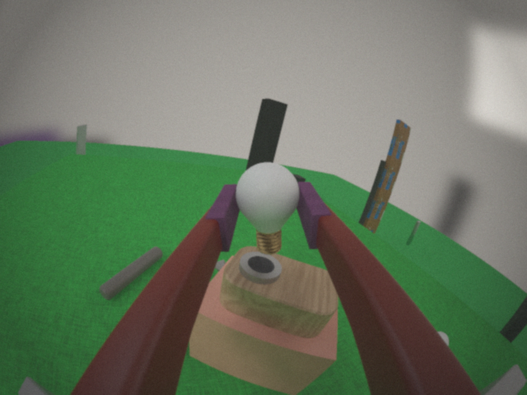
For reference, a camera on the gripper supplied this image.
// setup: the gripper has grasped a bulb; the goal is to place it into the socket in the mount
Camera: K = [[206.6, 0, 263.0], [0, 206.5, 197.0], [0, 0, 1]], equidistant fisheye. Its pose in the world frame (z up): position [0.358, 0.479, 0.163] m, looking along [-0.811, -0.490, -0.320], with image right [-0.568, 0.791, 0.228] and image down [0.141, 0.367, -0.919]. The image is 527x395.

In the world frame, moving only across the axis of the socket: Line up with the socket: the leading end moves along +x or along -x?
+x
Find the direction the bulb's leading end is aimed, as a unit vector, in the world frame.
[-0.19, 0.19, -0.96]
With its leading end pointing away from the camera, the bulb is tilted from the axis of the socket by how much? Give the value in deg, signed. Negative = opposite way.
5
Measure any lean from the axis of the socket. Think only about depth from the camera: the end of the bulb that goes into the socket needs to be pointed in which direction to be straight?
Toward the camera
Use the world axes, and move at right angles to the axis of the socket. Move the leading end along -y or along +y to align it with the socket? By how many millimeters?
1 mm +y
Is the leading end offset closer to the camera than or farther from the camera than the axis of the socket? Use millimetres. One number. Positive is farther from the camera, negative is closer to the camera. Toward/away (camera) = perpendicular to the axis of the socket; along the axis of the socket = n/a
7
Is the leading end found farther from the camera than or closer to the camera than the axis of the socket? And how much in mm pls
7 mm farther
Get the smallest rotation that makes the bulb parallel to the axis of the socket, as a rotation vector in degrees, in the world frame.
[-11, -11, 0]
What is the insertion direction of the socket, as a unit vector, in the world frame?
[0.00, 0.00, -1.00]
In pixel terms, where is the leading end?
[269, 247]
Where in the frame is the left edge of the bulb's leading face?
[257, 246]
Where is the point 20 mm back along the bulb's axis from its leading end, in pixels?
[268, 216]
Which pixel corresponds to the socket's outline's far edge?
[263, 256]
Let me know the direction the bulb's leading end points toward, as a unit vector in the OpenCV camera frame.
[0.04, 0.93, 0.37]
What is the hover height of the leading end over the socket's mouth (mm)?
8
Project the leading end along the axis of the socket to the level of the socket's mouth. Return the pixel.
[266, 258]
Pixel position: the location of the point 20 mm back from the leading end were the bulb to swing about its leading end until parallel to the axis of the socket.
[278, 216]
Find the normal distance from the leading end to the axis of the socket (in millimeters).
7
